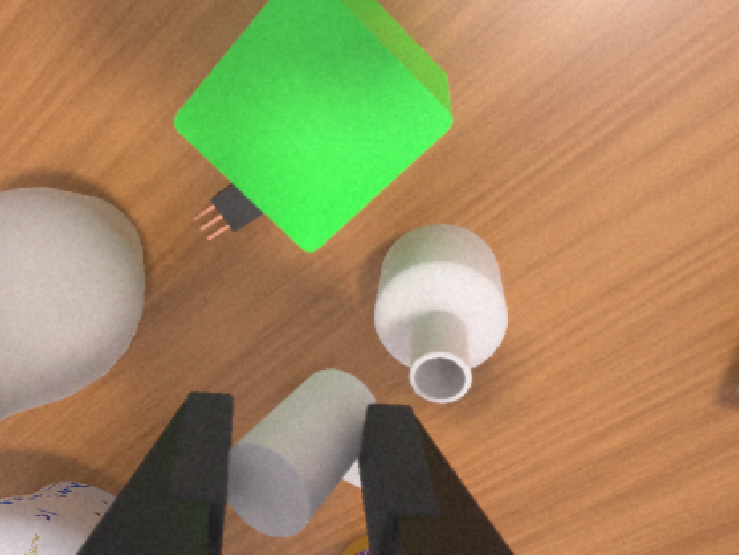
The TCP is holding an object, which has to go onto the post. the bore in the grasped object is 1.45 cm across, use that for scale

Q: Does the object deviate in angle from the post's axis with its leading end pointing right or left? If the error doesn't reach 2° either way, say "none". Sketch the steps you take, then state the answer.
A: Leading end at (340, 408)
30 mm back along its center line: (265, 488)
If it were straight, that would be at (317, 516)
The difference has a component of 55.0 px left
At about 5.91 px/mm, that's 55.0 / 5.91 = 9.3 mm
Its tail end leans asin(9.3 / 30) = 18° that way, so its leading end points right
Final answer: Right

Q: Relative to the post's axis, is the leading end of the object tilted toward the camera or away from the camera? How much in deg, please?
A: Away, 5°

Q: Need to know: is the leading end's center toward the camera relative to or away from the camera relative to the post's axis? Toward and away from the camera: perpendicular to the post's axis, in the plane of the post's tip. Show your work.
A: Leading end at (340, 408), post at (439, 378)
Gap along the axis ≈ 10.5 mm
Pushed straight on, it lands at (346, 380)
Its miss has a component of 13.5 px away from the camera
Scale that way ≈ 3.87 px/mm
Offset = 13.5 / 3.87 = 3.5 mm
Final answer: Away
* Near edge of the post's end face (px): (443, 352)
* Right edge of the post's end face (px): (471, 382)
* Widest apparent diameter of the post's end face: 63 px
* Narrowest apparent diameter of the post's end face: 51 px
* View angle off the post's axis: 34°
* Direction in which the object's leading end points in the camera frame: [0.52, -0.29, 0.80]
